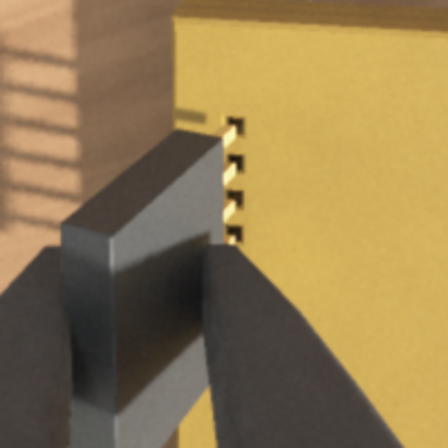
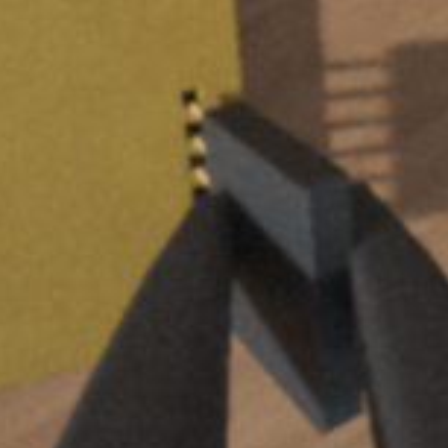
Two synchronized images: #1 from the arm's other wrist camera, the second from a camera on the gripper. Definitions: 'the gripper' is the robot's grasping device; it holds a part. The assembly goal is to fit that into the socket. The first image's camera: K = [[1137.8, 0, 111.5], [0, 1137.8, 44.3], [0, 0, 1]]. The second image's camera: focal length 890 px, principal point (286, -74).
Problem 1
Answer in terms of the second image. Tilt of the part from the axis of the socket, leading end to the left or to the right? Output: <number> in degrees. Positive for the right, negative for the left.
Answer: -14
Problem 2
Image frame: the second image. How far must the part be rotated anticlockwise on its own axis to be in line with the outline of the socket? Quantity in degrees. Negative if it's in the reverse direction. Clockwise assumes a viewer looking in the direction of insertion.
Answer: 0
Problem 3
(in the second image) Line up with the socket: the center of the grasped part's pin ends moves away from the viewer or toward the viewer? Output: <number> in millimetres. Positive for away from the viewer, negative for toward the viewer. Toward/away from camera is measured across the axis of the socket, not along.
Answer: 0
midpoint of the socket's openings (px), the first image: (232, 216)
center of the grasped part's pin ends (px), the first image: (228, 222)
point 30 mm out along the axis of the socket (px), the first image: (187, 351)
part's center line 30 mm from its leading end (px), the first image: (112, 343)
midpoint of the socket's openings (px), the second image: (200, 178)
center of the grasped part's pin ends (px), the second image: (204, 187)
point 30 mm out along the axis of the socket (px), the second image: (247, 292)
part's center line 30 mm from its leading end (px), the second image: (314, 287)
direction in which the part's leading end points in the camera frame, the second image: [-0.51, -0.15, 0.85]
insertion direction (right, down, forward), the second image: [-0.28, -0.18, 0.94]
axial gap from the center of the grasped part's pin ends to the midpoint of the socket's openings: 2 mm
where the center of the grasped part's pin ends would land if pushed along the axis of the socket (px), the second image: (201, 180)
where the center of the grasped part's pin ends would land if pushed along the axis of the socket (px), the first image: (231, 214)
